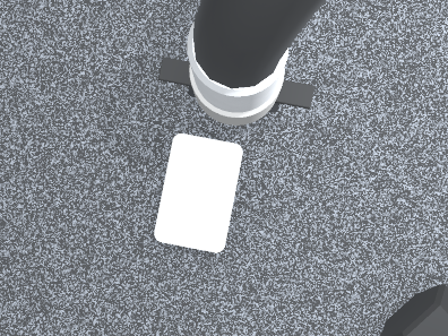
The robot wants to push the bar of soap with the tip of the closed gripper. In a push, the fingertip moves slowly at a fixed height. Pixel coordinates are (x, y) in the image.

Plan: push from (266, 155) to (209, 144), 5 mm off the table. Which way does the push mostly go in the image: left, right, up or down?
left

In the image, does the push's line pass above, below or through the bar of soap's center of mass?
Above it

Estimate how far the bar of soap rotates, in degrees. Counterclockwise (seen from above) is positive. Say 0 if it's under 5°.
40
